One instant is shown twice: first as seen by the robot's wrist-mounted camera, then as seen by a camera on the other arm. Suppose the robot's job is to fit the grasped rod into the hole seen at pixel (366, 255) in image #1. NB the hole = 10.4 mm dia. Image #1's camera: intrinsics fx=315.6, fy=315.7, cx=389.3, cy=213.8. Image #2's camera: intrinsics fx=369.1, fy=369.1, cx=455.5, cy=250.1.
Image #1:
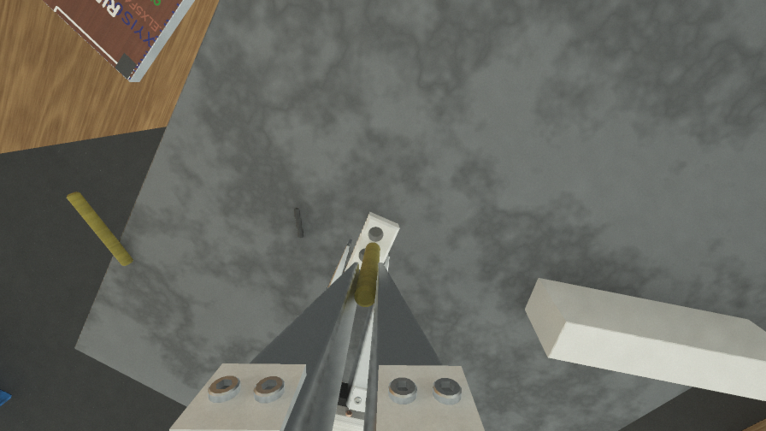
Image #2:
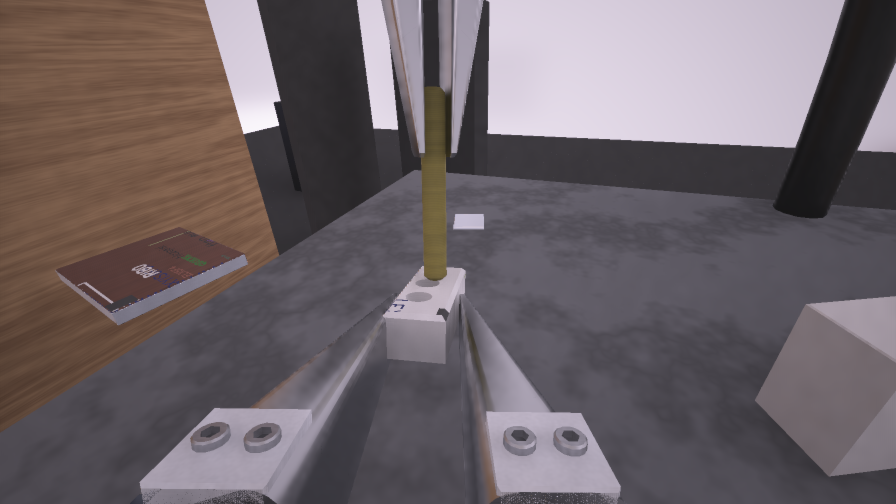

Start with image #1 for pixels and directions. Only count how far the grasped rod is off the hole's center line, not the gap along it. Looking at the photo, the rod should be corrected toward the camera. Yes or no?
No
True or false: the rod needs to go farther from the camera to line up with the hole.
True
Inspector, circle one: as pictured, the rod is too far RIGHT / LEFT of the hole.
Right
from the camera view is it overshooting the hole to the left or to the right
to the right
